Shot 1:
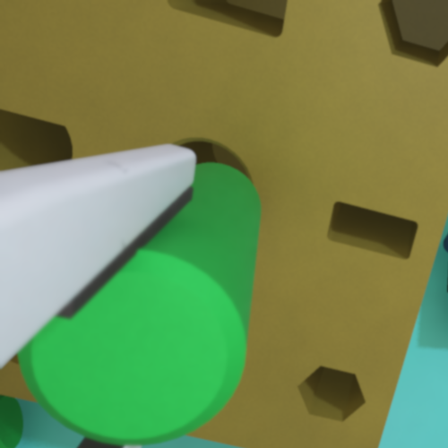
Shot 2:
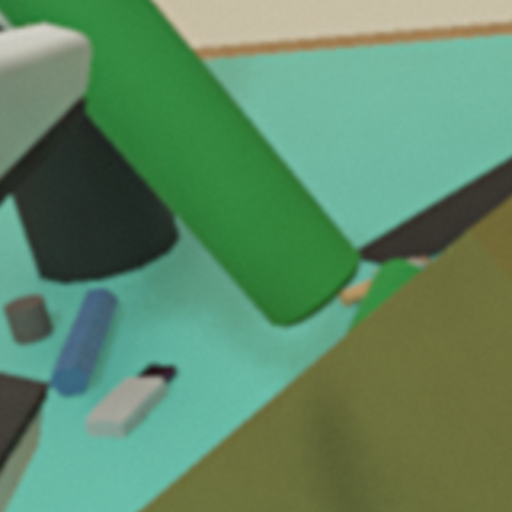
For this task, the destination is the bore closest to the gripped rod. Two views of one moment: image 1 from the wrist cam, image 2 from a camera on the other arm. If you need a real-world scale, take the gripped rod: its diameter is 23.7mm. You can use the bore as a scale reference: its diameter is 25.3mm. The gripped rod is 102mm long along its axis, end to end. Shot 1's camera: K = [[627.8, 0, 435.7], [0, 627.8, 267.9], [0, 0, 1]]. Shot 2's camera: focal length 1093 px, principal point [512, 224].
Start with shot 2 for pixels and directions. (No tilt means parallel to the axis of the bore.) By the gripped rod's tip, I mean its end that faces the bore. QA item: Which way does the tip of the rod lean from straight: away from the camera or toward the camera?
The tip leans 17.4° away from the camera.
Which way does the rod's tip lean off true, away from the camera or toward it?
Away
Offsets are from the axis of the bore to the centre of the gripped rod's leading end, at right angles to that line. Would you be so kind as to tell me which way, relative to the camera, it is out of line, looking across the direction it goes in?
Toward the camera
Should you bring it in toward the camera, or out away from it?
Out away from it
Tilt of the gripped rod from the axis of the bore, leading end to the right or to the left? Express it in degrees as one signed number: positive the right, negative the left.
0.7
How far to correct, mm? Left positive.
-5.3 mm
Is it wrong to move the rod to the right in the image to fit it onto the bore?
No
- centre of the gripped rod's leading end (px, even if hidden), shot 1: [214, 207]
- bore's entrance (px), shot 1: [203, 187]
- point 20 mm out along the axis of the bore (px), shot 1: [175, 211]
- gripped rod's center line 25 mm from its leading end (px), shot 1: [204, 225]
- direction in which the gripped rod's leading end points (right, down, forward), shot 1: [-0.24, -0.25, 0.94]
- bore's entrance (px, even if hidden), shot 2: [375, 322]
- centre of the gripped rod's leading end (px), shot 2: [321, 295]
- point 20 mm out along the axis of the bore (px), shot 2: [317, 250]
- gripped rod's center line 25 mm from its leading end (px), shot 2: [245, 204]
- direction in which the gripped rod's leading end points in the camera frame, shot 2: [0.58, 0.76, 0.29]
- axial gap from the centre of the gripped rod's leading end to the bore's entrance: 11.5 mm
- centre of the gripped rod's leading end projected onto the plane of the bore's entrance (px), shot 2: [356, 337]
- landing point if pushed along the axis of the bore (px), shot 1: [228, 194]
